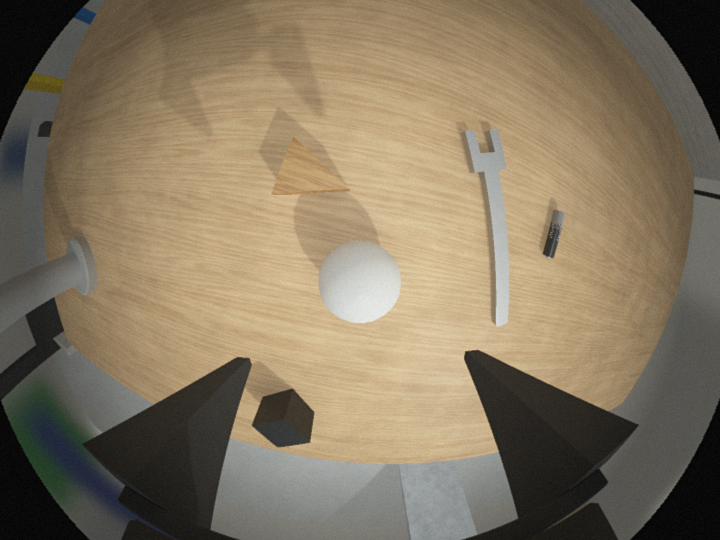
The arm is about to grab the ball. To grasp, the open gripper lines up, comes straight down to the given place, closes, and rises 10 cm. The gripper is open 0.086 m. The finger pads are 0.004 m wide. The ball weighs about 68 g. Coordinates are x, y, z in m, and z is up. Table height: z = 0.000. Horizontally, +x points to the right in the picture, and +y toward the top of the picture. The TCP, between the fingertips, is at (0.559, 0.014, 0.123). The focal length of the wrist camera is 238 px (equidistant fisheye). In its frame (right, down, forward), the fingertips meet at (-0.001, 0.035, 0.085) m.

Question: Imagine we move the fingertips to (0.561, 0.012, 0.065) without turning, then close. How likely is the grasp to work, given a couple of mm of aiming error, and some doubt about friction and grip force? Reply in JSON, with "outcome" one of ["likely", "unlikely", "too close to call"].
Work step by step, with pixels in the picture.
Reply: Open fingertips: (288, 306) and (428, 301)
Their height above the table: 0.065 m
Way in: clear.
Between the pads: nothing. They close 0.005 m short of it.
Answer: {"outcome": "unlikely"}

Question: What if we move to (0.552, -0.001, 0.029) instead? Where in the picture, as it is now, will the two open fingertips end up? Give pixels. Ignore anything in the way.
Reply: (291, 301) and (402, 298)

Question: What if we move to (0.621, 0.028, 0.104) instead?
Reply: (400, 310) and (547, 297)

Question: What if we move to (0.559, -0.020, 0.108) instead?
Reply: (275, 392) and (439, 387)

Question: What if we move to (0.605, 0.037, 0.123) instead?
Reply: (367, 313) and (557, 296)
